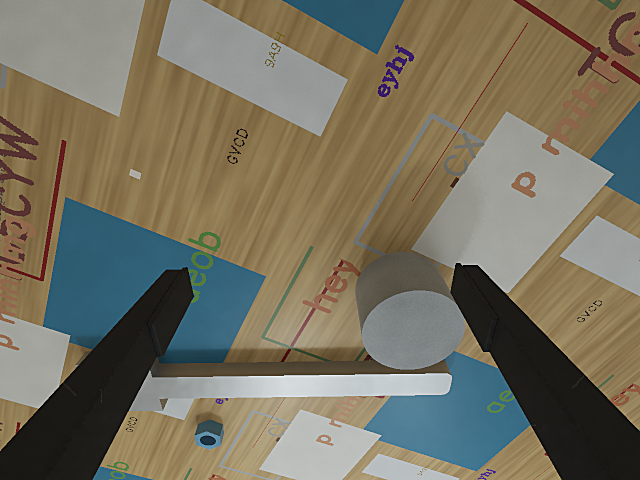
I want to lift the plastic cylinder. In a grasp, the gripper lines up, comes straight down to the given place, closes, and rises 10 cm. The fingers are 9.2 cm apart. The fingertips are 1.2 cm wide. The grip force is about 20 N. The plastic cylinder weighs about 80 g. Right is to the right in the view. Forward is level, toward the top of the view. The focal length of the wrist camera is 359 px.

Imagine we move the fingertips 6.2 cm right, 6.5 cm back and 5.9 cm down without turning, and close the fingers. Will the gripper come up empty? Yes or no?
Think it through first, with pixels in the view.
Open fingertips: [347, 317] and [506, 315]
Their height above the table: 1.9 cm
Way in: clear.
The fingers overlap it by 1.9 cm from their tips.
Width at the pads: 5.3 cm
Once gripped, the pads press on it head-on.
Weight: about 80 g
Center of mass: [405, 309], 0.5 cm horizontally from the middle of where it's gripped
The pads can hold that.
Answer: No
